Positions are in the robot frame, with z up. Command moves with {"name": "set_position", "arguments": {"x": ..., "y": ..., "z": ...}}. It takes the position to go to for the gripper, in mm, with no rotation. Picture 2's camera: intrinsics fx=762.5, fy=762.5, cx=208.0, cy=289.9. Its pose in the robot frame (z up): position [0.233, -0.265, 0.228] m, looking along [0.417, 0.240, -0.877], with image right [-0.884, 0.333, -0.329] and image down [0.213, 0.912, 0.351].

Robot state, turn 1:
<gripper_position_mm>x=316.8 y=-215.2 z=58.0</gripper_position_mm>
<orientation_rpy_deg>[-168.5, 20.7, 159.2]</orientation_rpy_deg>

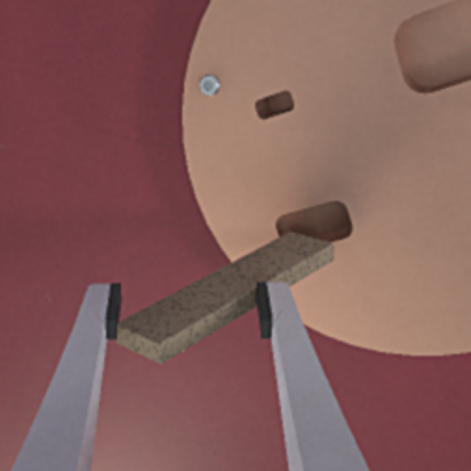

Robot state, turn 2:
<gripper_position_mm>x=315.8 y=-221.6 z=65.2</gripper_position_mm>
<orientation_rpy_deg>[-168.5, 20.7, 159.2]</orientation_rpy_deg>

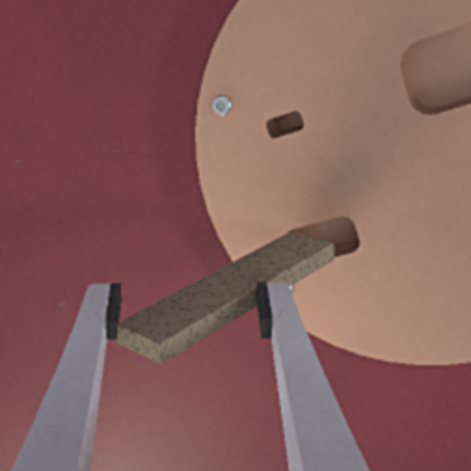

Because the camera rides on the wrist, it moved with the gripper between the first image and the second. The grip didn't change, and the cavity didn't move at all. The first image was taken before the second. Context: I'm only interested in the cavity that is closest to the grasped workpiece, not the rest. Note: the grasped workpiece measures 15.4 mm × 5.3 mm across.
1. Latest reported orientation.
[-168.5, 20.7, 159.2]
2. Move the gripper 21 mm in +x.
{"name": "set_position", "arguments": {"x": 336.8, "y": -221.6, "z": 65.2}}
